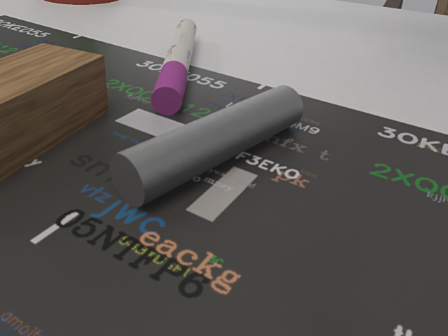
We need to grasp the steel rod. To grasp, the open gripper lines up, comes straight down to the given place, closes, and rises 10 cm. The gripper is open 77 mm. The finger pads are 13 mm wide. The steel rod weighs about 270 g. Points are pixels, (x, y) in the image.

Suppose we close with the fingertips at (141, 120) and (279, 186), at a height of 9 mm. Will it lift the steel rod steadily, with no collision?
Yes.
